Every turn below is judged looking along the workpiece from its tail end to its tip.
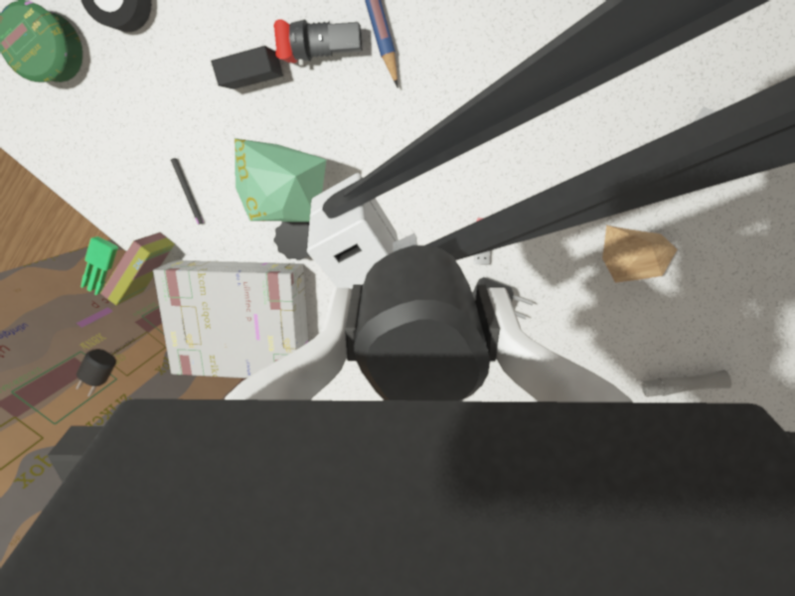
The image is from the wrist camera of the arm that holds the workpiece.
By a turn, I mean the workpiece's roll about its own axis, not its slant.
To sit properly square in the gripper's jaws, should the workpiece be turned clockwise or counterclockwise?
Clockwise
